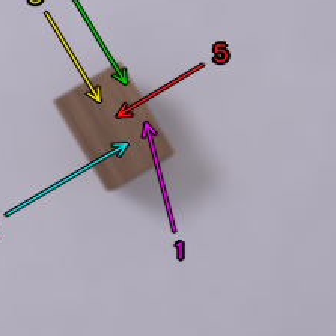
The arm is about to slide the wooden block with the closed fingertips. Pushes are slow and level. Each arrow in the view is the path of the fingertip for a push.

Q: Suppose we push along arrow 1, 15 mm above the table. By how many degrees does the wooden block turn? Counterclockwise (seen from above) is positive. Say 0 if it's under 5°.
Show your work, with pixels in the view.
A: The push goes from [174, 230] to [146, 123].
In the view, it goes mostly up.
The center of mass is at [116, 130].
The push's line passes right of the center of mass.
Pushing up, right of the center of mass, turns it counterclockwise.
Answer: 33
